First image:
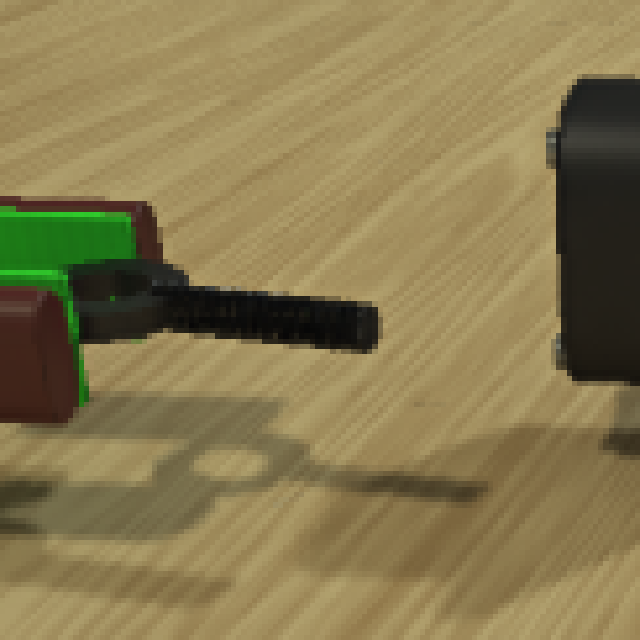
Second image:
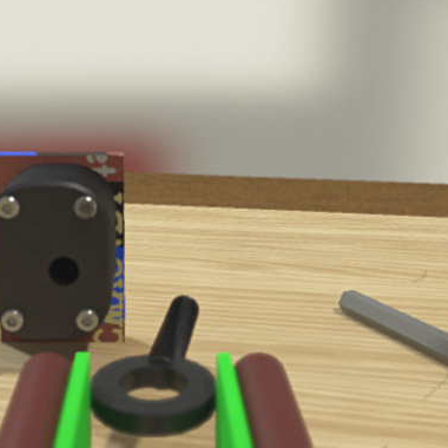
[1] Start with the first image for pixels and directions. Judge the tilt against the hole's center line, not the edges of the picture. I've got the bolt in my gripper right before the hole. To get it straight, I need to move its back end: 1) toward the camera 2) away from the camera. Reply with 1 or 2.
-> 1

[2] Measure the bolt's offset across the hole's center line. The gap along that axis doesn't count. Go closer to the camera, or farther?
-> Farther.

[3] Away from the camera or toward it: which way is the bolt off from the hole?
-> toward

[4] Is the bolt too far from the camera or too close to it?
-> Too close to the camera, by 24.0 mm.

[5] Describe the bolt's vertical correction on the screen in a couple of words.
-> Move it up

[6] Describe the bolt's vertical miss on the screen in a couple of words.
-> Too far down

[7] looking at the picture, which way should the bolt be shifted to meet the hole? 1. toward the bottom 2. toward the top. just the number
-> 2

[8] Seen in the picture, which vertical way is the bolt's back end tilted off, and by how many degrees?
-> Up, 4°

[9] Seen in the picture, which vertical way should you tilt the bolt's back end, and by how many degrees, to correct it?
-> Down, 4°

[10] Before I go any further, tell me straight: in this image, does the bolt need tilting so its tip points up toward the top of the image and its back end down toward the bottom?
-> Yes
